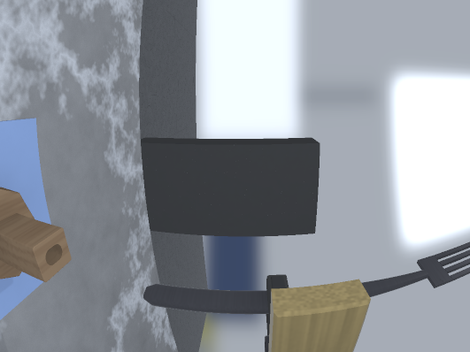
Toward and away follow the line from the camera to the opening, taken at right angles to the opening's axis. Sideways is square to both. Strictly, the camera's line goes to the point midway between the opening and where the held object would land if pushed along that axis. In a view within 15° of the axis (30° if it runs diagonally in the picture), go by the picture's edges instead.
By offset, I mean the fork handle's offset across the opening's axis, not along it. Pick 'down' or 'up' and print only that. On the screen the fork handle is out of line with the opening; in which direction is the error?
down
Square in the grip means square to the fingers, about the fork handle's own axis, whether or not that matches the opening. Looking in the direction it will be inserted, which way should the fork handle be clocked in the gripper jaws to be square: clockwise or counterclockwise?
Clockwise
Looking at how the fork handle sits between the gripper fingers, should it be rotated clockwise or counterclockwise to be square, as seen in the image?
Clockwise
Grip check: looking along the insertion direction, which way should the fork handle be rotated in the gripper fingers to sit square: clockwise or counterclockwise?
Clockwise
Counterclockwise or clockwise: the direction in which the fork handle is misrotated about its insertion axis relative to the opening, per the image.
counterclockwise
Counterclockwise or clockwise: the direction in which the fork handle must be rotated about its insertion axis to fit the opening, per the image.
clockwise
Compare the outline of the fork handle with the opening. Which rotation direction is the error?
Counterclockwise
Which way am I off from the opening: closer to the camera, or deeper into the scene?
Closer to the camera.
